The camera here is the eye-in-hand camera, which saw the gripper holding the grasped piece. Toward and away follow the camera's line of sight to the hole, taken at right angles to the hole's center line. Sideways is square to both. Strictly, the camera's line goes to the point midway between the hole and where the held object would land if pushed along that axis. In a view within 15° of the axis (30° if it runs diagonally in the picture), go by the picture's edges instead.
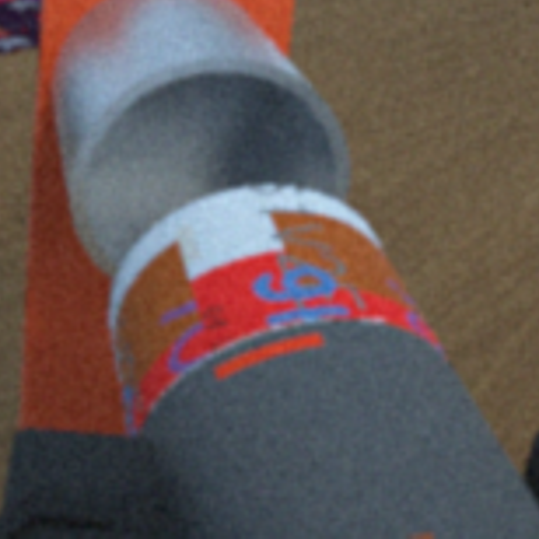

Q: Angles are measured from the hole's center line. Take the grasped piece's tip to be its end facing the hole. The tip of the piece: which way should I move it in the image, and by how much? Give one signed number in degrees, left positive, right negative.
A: 3°

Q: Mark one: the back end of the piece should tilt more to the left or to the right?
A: right

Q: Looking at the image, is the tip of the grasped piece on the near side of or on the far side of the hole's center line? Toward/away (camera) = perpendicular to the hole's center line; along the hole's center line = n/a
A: far side

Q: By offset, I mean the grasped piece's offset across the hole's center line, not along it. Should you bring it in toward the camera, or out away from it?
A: In toward the camera

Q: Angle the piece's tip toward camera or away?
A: away

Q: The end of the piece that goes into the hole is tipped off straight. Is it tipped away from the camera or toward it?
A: toward

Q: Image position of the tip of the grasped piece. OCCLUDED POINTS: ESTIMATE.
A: [249, 298]

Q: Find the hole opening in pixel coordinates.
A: [213, 189]

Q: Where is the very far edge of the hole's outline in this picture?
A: [258, 283]

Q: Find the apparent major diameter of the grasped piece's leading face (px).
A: 278 px

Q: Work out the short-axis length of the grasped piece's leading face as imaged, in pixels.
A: 206 px

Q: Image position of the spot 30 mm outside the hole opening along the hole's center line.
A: [282, 326]

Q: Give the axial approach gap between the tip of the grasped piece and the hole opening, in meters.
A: 0.0213 m

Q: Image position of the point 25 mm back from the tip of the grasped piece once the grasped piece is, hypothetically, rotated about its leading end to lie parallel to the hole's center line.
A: [326, 457]

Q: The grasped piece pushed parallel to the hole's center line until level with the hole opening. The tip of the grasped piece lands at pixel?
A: [205, 205]

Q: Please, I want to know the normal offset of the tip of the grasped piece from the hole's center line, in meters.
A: 0.0021 m
